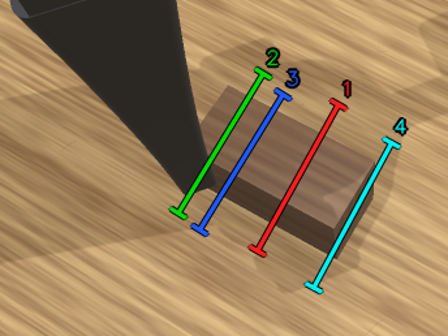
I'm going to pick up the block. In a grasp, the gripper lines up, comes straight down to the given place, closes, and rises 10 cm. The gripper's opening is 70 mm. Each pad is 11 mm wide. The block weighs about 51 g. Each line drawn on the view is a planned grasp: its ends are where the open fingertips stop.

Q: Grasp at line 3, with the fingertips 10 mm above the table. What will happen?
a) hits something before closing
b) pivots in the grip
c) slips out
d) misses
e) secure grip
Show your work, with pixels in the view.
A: Open fingertips: [199, 229] and [282, 94]
Way in: clear.
The fingers overlap it by 31 mm from their tips.
Width at the pads: 30 mm
Once gripped, the pads press on it head-on.
Weight: about 51 g
Center of mass: [283, 174], 22 mm horizontally from the middle of where it's gripped
The pads can hold that.
Answer: e
